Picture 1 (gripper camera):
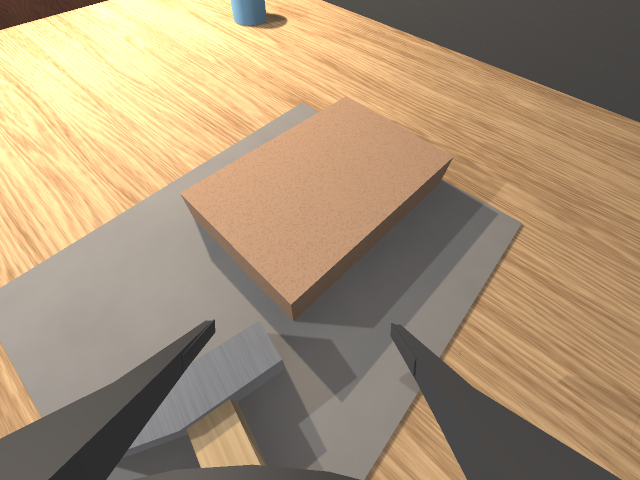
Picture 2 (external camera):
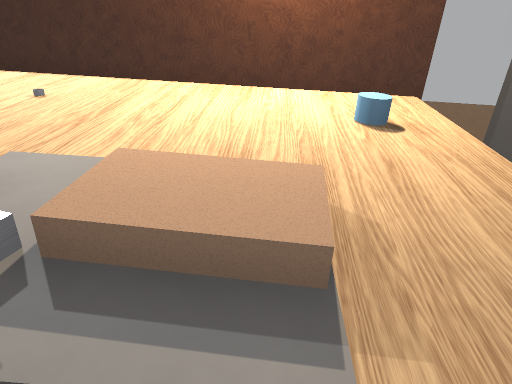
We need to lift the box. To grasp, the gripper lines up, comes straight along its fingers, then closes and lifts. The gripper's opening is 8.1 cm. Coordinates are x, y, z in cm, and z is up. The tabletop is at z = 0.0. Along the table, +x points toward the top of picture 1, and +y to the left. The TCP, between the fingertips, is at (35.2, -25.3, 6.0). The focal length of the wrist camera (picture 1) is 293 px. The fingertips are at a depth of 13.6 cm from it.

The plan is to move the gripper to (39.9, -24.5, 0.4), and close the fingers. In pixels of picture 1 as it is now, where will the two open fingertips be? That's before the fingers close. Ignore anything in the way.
(237, 282) and (352, 285)

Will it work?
No

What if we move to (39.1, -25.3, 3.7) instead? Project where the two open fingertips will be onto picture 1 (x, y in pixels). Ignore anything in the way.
(238, 272) and (373, 275)

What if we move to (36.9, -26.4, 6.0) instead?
(244, 292) and (408, 295)

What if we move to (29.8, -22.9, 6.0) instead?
(118, 476) and (344, 478)

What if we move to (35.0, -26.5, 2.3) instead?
(254, 349) and (398, 352)
